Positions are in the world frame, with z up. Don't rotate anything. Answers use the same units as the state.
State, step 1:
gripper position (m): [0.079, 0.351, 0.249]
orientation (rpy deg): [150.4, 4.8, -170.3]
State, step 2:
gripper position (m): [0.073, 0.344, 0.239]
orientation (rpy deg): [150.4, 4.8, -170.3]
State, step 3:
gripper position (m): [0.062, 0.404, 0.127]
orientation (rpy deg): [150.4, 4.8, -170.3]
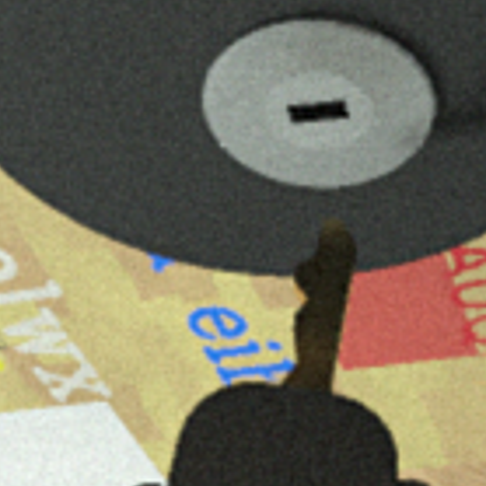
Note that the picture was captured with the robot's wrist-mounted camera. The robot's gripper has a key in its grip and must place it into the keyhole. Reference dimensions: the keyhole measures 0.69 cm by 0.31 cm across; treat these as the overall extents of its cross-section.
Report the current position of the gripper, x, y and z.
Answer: [0.062, 0.404, 0.127]
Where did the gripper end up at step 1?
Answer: [0.079, 0.351, 0.249]
